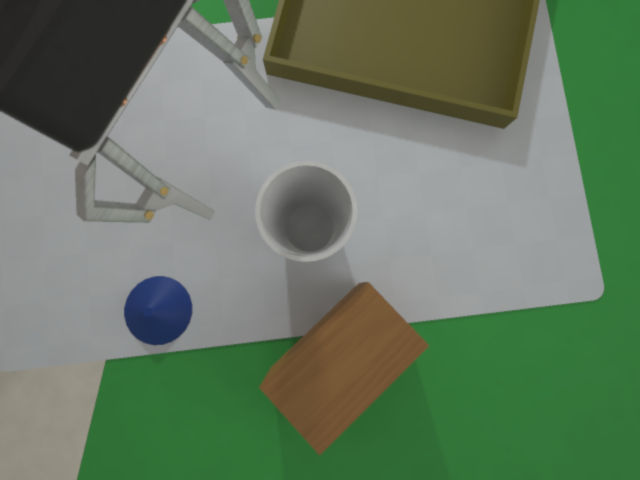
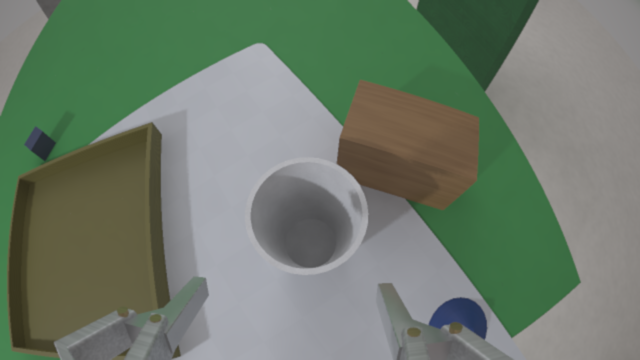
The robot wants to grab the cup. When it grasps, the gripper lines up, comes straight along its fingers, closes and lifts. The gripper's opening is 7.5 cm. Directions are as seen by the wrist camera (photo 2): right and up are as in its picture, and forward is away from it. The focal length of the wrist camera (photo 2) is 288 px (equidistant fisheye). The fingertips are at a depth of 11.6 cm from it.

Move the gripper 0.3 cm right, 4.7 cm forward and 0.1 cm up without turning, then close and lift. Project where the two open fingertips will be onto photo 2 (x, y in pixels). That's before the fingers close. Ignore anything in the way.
[240, 257] and [366, 260]

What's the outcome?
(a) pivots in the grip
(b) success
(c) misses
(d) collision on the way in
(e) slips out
e

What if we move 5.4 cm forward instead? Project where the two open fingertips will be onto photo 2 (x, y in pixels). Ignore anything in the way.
[239, 256] and [360, 259]

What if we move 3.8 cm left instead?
[139, 277] and [288, 293]
